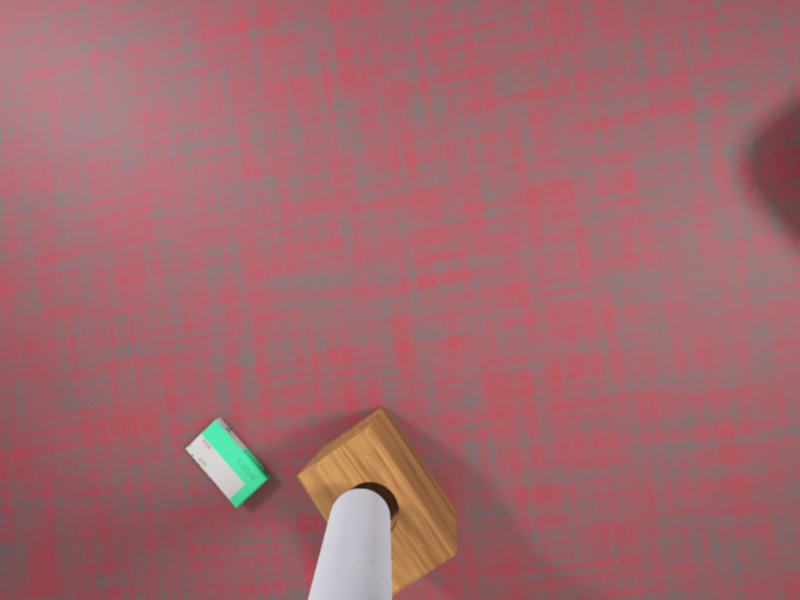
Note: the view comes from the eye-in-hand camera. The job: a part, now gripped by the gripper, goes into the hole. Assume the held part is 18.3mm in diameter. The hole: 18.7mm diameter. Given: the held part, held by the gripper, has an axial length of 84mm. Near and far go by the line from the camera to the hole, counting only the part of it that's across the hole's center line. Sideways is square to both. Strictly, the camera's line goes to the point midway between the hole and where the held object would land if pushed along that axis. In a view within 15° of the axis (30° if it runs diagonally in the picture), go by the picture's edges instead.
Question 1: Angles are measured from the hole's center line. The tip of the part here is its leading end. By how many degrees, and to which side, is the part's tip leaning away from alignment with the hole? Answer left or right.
6.9 degrees, left
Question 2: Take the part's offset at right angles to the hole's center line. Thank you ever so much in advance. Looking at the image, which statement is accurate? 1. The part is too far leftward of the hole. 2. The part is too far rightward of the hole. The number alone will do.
1
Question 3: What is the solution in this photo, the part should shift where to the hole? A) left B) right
B
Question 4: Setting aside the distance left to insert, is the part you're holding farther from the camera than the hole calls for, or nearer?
Nearer
